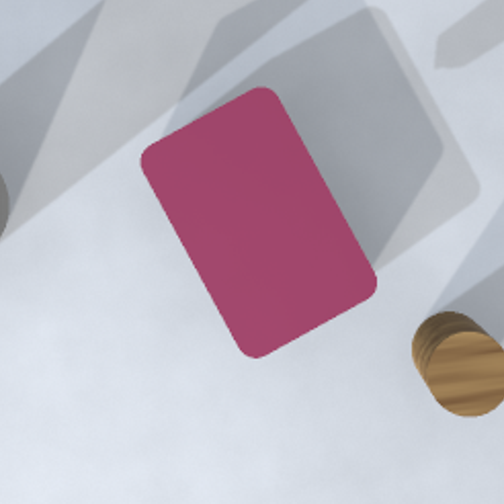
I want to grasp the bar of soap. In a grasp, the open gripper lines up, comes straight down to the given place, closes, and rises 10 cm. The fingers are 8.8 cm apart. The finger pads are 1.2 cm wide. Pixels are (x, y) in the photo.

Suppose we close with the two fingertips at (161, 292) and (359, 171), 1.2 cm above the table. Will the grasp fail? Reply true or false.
false
